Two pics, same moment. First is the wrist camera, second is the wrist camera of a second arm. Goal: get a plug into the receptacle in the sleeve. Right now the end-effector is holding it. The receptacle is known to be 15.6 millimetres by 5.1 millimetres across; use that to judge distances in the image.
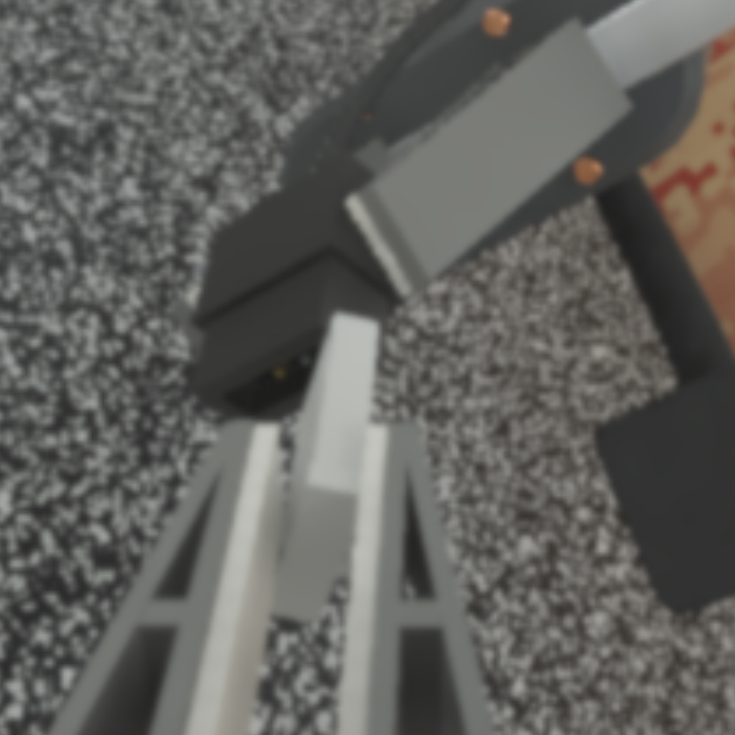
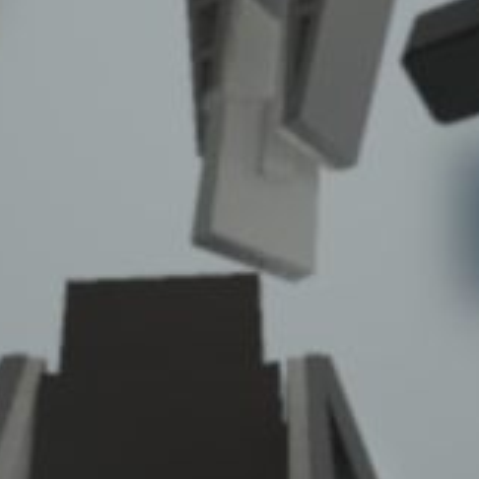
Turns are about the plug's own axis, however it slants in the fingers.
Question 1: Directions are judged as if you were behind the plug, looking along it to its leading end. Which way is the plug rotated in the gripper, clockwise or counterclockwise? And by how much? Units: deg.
17° clockwise

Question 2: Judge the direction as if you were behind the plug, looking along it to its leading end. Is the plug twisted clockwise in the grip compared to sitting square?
Yes

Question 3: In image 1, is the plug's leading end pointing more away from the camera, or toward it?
Away

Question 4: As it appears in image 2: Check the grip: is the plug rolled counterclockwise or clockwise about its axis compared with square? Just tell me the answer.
Counterclockwise
